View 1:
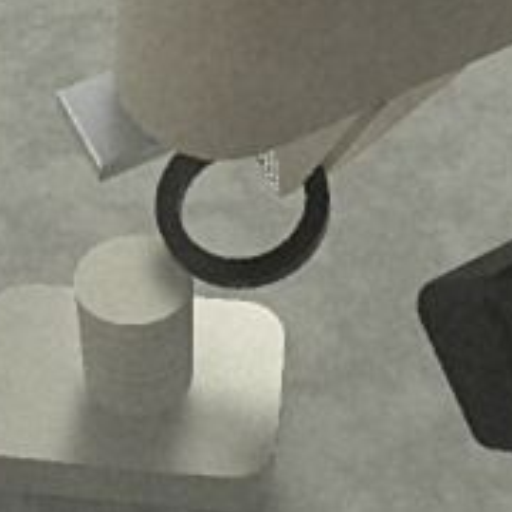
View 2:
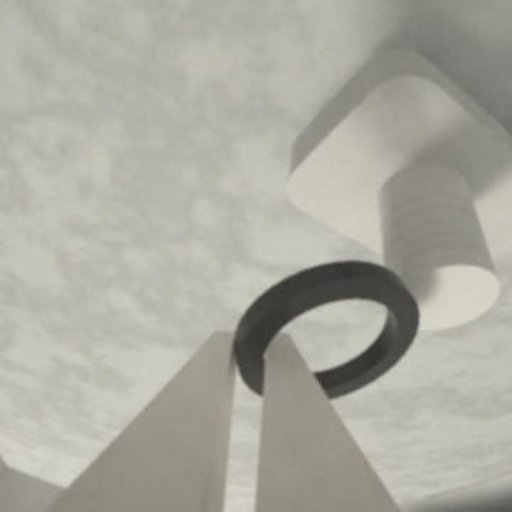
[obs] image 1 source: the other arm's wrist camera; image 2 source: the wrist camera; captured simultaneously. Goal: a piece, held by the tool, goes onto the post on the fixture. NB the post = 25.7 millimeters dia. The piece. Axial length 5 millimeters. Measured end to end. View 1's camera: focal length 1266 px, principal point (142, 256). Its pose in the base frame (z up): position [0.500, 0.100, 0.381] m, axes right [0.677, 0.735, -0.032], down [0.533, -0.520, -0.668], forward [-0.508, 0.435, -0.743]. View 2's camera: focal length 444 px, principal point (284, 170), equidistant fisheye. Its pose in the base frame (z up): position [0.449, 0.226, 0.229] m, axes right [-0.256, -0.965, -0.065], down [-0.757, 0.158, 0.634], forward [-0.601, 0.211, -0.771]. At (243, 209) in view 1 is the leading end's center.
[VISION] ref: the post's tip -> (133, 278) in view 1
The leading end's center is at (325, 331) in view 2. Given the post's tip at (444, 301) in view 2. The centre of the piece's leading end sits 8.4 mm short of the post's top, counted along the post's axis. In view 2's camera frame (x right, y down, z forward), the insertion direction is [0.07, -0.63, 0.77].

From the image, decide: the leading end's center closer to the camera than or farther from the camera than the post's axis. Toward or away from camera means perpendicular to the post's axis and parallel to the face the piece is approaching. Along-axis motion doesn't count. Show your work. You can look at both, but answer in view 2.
View 2: leading end at (325, 331), post at (444, 301)
View 1: leading end at (243, 209), post at (133, 278)
Let g be the gap along the axis, d the offset away from view 2's camera, and s the offset to the right in view 2
s ≈ -26.0 mm
In view 2 it looks 1.4 mm out along the axis: 0.85 g + 0.53 d + 0.08 s = 1.4
In view 1 it looks 24.8 mm across the axis (right is positive): -0.62 d - 0.79 s = 24.8
Solving: g = 8.4 mm, d = -6.9 mm
Answer: Closer
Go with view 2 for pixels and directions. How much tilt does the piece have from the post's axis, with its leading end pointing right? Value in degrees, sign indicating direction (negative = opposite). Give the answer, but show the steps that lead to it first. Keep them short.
Leading end at (325, 331)
10 mm back along its center line: (340, 368)
If it were straight, that would be at (324, 375)
The difference has a component of 17.2 px right
At about 5.25 px/mm, that's 17.2 / 5.25 = 3.3 mm
Its rear end leans asin(3.3 / 10) = 19° that way, so its leading end points left
Answer: -19
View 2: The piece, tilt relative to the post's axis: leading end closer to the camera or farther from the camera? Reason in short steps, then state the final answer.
If it were straight, the piece would be seen about 60° from end-on
It's seen about 51° from end-on
Its rear end leans 60 - 51 = 9° closer to the camera, so its leading end points farther from the camera
Answer: Farther
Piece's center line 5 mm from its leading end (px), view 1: (241, 199)
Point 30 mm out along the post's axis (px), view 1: (127, 179)
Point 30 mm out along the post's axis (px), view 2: (465, 428)
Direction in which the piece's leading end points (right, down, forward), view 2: [-0.23, -0.45, 0.86]
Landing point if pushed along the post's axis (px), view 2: (325, 297)
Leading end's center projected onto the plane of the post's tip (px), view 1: (242, 236)
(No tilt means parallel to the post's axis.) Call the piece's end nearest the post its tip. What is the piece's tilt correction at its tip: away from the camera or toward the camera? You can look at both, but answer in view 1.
The tip needs 19° toward the camera.
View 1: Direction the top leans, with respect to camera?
Toward the camera.
